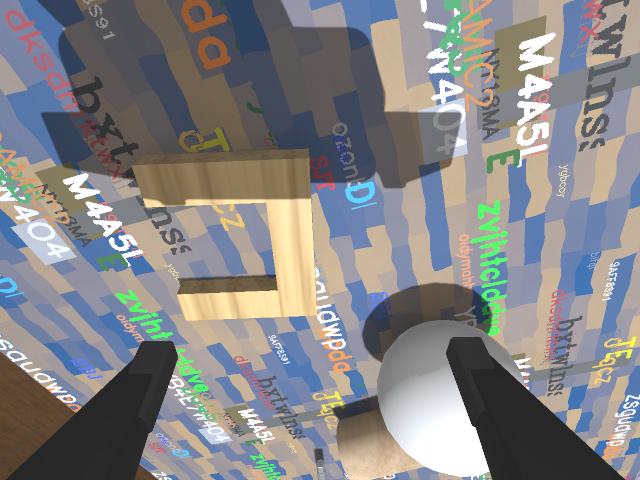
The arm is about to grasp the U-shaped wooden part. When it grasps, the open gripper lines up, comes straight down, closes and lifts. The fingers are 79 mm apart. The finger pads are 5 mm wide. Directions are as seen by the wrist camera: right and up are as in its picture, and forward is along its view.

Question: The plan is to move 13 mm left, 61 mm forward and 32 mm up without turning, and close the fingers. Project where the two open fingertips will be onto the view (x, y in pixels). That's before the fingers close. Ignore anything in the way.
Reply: [199, 238] and [372, 236]

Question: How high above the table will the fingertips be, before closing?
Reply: 6 mm

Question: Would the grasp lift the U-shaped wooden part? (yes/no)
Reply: yes
